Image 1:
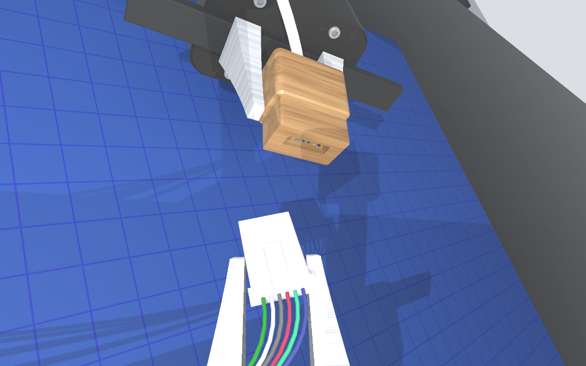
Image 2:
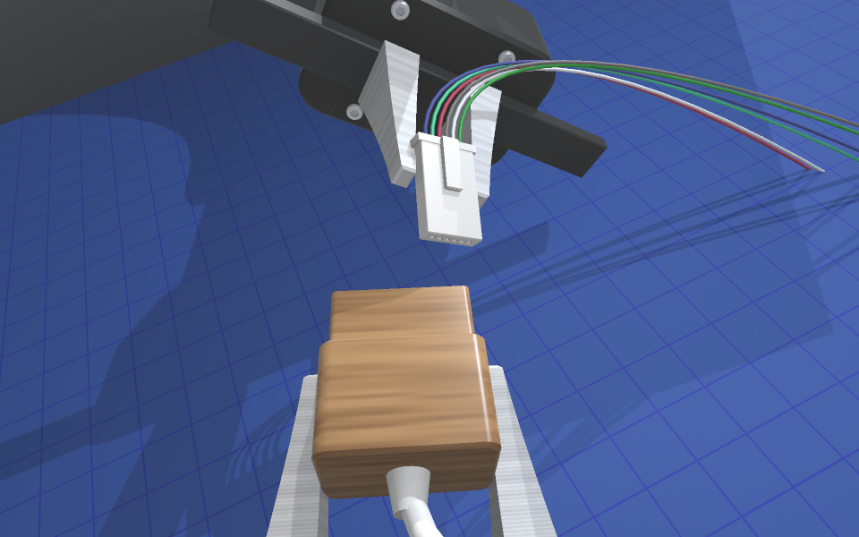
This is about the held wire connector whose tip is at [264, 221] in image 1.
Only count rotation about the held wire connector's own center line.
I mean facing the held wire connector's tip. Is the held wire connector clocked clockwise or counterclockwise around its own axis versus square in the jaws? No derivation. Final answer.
clockwise
